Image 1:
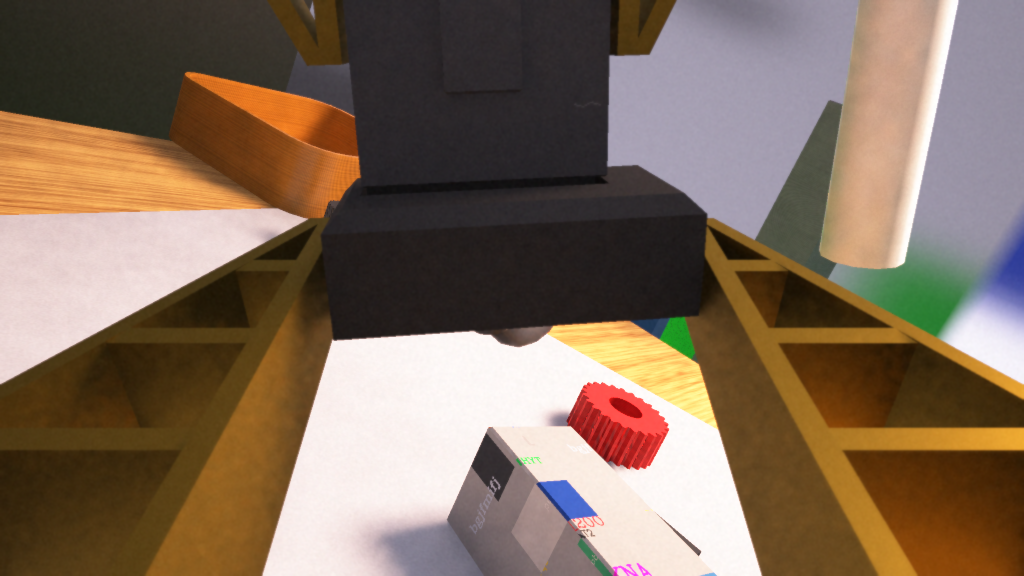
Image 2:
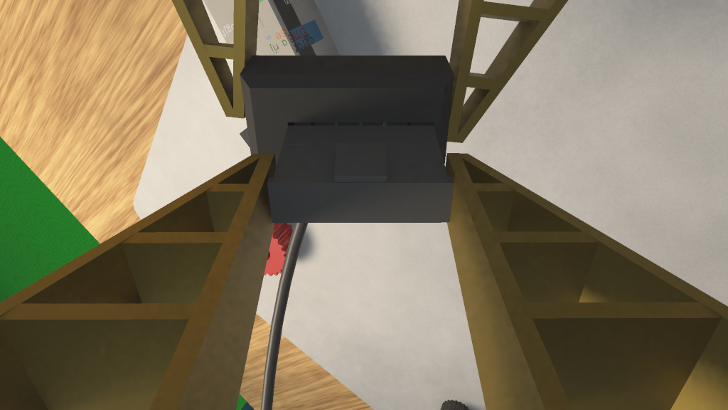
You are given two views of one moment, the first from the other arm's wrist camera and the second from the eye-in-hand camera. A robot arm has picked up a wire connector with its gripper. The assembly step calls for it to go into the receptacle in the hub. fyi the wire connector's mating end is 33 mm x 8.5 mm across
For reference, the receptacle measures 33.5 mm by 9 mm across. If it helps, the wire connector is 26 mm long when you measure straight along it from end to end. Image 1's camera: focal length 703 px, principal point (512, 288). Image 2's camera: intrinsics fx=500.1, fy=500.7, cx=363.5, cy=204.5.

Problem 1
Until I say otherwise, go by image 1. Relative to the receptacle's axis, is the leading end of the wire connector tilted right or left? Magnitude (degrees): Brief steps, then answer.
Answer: Leading end at (484, 176)
20 mm back along its center line: (478, 23)
If it were straight, that would be at (478, 23)
The difference has a component of 0.0 px right
At about 7.69 px/mm, that's 0.0 / 7.69 = 0.0 mm
Its back end leans asin(0.0 / 20) = 0° that way
Answer: 0°
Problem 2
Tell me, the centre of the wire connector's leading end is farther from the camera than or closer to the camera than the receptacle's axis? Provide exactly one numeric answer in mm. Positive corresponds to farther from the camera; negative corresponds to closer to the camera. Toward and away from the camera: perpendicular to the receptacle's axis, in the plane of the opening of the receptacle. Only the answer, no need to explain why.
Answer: 0.0
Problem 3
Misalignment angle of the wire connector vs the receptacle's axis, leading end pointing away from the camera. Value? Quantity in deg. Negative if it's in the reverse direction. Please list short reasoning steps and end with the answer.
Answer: If it were straight, the wire connector would be seen about 80° from end-on
It's seen about 80° from end-on
Its back end leans 80 - 80 = 0°
Answer: 0
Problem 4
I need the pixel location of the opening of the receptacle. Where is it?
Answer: (484, 183)
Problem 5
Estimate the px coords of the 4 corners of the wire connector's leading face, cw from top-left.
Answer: (367, 177), (593, 166), (607, 176), (361, 188)
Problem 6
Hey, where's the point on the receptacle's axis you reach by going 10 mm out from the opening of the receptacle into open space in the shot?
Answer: (481, 109)
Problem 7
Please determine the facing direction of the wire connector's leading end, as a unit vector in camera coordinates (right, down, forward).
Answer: [0.03, 0.94, 0.33]
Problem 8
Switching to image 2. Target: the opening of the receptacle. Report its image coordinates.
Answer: (360, 140)
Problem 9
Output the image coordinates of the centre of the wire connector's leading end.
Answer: (360, 142)
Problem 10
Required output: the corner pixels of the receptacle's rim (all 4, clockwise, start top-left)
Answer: (287, 122), (434, 122), (431, 157), (290, 157)
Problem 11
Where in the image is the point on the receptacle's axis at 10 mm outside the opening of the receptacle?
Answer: (360, 160)
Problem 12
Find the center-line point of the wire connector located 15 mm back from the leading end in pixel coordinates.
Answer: (360, 174)
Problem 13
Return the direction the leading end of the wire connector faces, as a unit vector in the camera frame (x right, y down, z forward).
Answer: [-0.01, -0.55, 0.83]
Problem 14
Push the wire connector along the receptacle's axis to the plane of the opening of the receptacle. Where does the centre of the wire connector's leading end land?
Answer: (360, 140)
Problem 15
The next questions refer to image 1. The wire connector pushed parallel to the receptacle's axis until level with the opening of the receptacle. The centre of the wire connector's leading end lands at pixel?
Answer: (484, 183)
